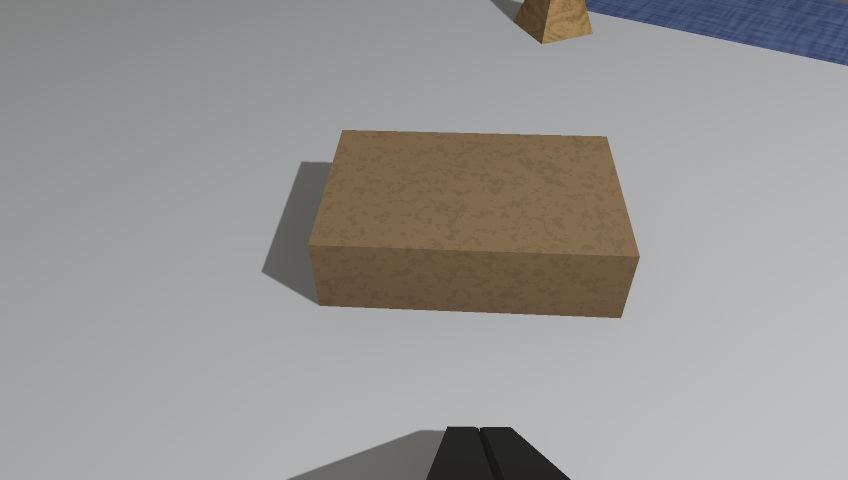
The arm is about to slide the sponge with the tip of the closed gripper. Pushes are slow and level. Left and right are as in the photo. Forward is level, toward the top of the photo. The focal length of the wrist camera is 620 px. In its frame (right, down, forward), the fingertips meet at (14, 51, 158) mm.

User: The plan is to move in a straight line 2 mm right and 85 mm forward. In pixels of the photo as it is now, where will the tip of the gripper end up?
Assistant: (469, 222)

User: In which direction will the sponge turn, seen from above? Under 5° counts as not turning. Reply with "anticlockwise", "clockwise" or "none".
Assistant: none

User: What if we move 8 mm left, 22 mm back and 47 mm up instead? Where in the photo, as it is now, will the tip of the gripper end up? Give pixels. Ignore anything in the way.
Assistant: (456, 417)
